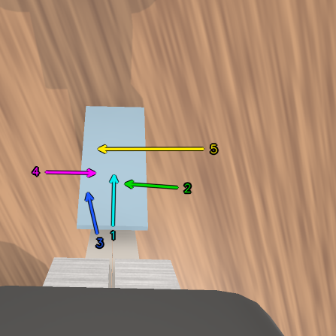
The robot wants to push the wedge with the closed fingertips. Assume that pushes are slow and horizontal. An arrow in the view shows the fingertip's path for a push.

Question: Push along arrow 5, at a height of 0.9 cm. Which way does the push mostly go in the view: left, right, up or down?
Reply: left

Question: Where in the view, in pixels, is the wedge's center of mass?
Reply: (113, 172)

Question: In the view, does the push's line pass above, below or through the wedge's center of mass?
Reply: Above it

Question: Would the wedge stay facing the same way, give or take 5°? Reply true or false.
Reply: false
